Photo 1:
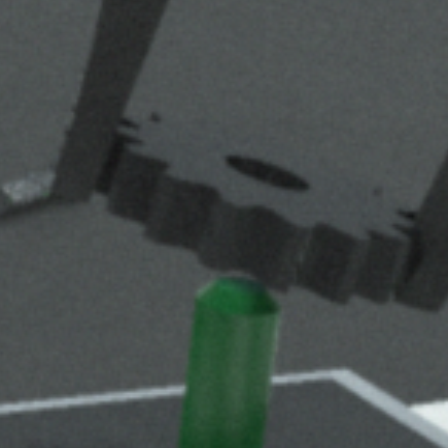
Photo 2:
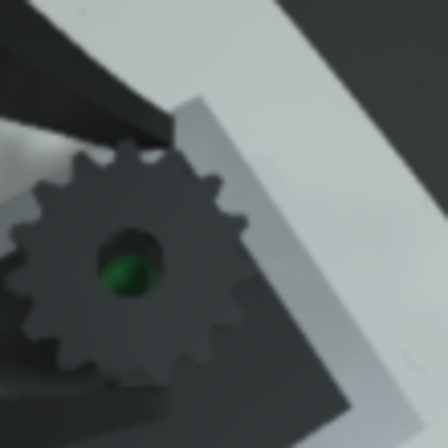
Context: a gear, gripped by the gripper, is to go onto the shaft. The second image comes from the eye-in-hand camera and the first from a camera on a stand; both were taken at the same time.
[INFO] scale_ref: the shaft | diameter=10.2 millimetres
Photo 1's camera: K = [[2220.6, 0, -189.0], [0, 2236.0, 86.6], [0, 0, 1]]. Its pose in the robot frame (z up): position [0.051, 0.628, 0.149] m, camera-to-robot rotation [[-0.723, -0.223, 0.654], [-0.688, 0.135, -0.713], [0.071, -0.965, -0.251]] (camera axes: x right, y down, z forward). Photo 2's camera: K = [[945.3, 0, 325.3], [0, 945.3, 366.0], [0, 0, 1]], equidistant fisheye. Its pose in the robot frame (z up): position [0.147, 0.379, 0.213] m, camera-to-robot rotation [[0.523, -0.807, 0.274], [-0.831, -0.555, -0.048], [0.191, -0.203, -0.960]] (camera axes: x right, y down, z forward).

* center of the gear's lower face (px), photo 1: (245, 234)
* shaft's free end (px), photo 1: (240, 284)
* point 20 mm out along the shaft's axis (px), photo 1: (260, 123)
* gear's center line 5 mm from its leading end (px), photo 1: (259, 196)
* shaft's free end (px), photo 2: (130, 280)
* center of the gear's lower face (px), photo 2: (130, 268)
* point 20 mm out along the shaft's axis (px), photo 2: (129, 240)
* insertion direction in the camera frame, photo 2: [-0.19, 0.20, 0.96]
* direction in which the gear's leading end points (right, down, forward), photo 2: [-0.21, 0.00, 0.98]
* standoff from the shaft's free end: 6.3 mm
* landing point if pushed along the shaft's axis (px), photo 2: (130, 280)
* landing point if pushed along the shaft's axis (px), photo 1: (239, 284)
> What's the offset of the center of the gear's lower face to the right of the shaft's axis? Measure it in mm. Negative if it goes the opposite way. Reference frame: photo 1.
-0.1
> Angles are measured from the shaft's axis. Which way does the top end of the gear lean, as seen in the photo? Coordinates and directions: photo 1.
Right
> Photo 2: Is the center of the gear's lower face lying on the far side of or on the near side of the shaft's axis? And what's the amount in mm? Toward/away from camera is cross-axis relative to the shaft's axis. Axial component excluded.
0.1 mm to the far side
